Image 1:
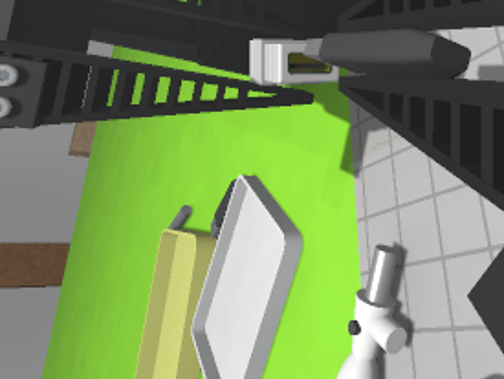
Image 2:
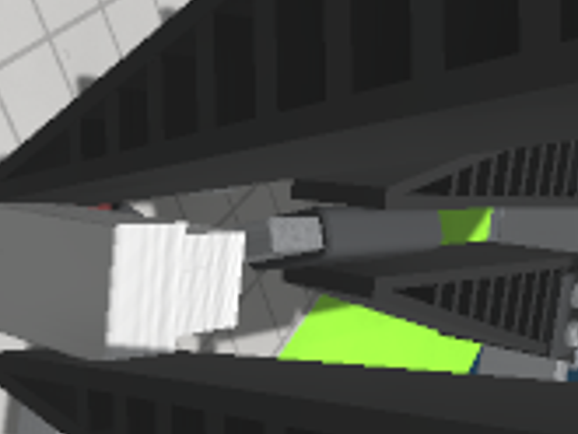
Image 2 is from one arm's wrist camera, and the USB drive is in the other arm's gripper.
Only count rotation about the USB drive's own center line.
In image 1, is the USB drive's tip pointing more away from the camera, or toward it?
away

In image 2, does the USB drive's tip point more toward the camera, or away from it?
toward

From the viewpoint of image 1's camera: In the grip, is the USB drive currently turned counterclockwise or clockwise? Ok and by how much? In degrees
clockwise, 18 degrees
